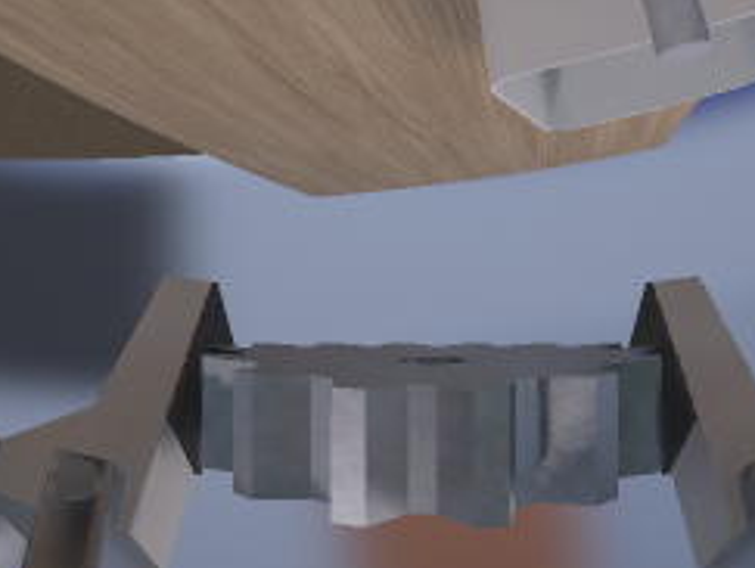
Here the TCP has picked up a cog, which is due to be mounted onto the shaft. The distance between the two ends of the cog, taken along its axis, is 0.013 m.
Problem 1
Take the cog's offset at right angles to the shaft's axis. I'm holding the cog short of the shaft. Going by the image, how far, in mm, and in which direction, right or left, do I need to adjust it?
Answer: 37.6 mm, right
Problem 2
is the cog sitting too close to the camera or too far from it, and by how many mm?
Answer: too close to the camera, 15.7 mm
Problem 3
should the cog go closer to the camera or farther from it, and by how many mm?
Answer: farther from the camera, 15.7 mm
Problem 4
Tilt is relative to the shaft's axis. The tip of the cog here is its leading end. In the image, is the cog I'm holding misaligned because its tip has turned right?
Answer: Yes
